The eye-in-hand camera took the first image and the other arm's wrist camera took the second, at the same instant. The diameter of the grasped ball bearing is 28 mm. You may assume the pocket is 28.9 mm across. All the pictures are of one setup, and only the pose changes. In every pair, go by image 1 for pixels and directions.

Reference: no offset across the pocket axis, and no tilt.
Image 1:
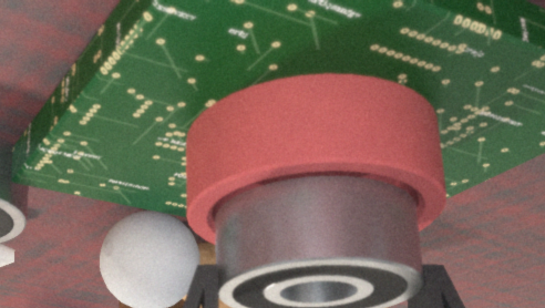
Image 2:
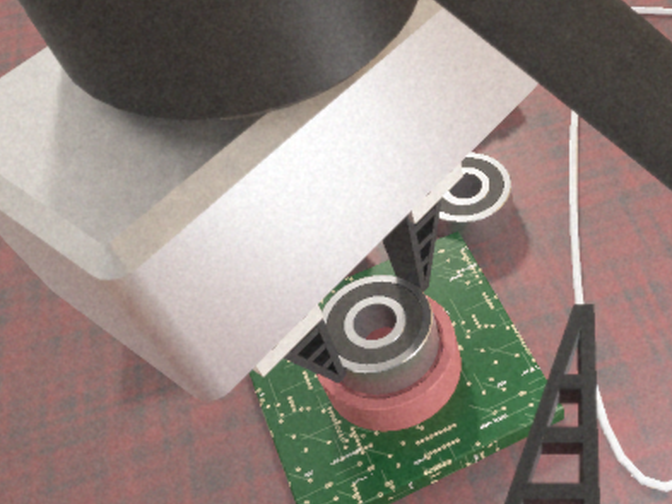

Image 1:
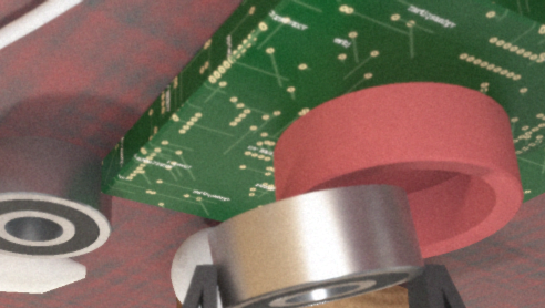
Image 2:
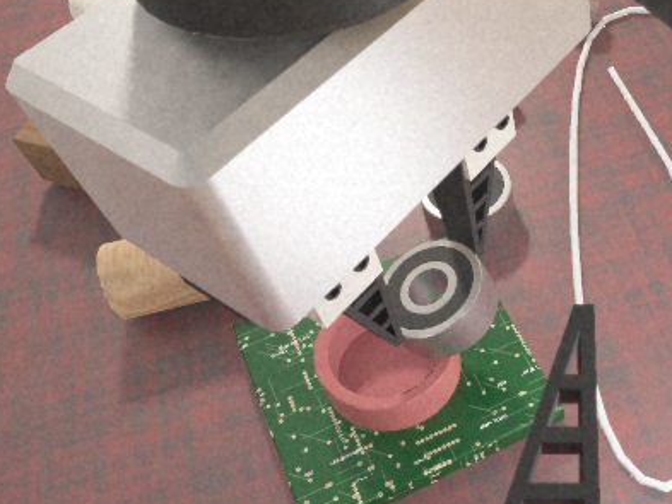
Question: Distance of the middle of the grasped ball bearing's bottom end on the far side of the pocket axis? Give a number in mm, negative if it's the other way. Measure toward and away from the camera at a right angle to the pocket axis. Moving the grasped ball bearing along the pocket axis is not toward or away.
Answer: -12.2
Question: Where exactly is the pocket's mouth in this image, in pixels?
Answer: (396, 218)
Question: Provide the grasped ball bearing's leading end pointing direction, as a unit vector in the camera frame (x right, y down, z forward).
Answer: [-0.19, -0.97, 0.18]

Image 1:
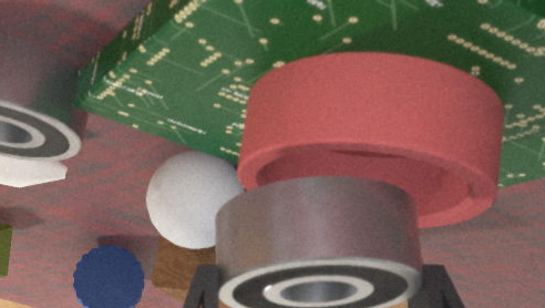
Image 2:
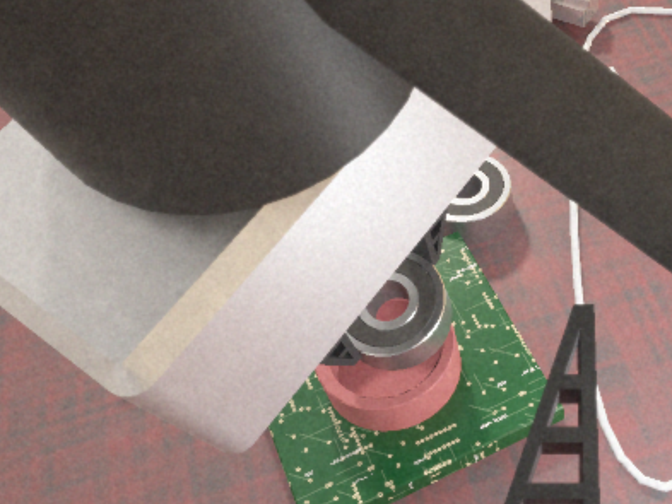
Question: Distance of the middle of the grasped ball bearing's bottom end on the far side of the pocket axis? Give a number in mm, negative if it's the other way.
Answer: -1.1
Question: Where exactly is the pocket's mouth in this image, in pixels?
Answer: (361, 191)
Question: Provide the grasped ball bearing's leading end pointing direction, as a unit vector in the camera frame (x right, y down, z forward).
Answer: [0.00, -0.95, 0.32]
